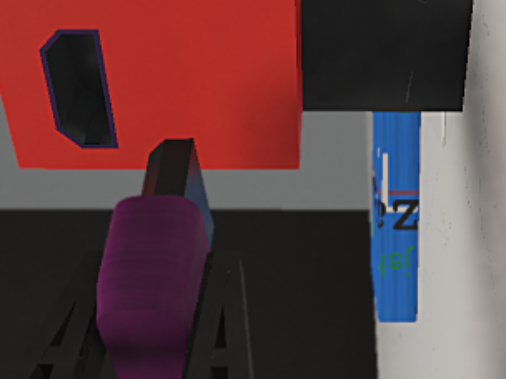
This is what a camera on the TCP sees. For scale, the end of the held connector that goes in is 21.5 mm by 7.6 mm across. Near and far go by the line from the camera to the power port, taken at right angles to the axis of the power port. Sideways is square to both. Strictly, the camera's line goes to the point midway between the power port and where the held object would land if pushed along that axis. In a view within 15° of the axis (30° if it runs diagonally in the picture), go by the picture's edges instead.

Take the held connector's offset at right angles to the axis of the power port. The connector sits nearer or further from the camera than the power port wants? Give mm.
Further, 4 mm.
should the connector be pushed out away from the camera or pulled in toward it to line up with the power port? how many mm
pulled in toward the camera, 4 mm
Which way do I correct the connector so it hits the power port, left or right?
left
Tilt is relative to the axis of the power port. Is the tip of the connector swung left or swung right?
It's swung left.
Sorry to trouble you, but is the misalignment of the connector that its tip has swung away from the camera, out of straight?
No
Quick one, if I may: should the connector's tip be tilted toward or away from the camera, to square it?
Away
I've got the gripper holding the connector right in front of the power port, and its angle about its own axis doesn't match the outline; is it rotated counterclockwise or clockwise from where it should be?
It's rotated 3° counterclockwise from where it should be.
